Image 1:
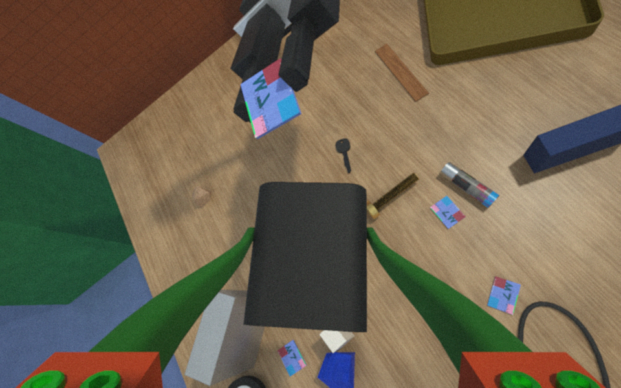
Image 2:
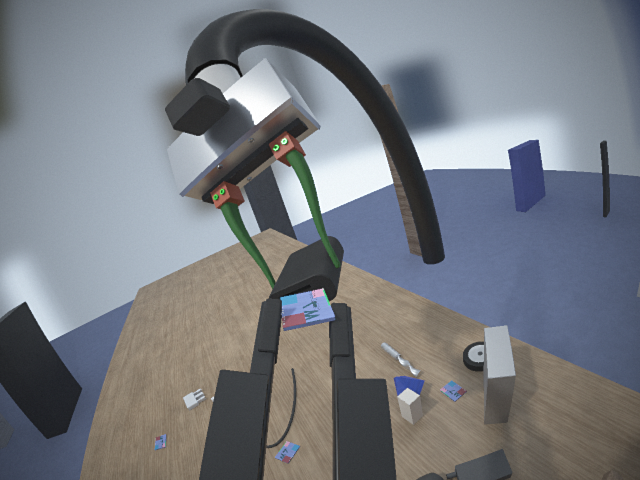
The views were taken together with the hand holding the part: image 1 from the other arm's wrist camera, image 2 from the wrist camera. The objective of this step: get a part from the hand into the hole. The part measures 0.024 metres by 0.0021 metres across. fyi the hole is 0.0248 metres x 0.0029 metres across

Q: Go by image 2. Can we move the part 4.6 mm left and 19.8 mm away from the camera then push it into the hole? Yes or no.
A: No. Tilt the part's back end 13 degrees left and 15 degrees away from the camera, pivoting on its leading end. Turn it 22 degrees counterclockwise, as seen from its back end. Then make that move, and push it straight in.
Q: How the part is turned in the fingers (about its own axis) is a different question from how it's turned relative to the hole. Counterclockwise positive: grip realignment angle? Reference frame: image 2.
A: -14°
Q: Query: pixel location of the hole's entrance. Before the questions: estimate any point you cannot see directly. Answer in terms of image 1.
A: (316, 187)
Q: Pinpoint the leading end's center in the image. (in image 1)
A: (277, 126)
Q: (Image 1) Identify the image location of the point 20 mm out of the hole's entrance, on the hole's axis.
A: (318, 147)
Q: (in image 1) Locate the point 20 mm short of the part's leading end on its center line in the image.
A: (267, 91)
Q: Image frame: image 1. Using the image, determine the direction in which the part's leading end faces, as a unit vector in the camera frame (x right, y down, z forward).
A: [0.29, 0.89, -0.36]
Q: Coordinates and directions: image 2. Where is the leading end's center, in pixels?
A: (302, 294)
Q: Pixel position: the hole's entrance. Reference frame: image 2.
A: (294, 292)
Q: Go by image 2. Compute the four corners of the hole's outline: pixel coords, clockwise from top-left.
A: (278, 297), (309, 284), (311, 287), (280, 300)
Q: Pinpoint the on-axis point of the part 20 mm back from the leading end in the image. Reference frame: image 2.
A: (306, 311)
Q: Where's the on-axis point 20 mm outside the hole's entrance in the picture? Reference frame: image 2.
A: (287, 311)
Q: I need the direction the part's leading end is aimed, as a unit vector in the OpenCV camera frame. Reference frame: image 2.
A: [-0.14, -0.26, 0.95]
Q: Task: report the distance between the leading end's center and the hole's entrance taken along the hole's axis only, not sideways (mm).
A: 25.2
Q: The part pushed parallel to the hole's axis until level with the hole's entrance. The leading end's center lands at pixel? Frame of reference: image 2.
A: (310, 271)
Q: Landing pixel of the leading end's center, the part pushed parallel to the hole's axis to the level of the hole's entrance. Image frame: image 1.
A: (272, 178)
